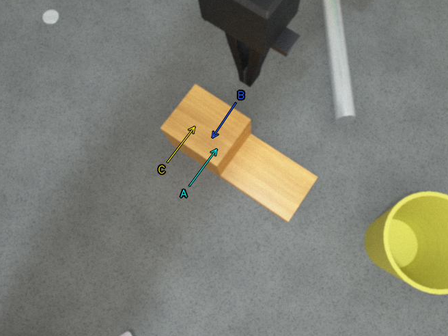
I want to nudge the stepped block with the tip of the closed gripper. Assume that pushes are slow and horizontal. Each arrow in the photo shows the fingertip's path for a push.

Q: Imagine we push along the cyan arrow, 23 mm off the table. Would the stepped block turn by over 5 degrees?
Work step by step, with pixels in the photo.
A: The push goes from (189, 185) to (216, 149).
In the photo, it goes mostly up.
The center of mass is at (222, 143).
The push's line passes through the center of mass.
Pushing up, through the center of mass, slides it with almost no turn.
Answer: No
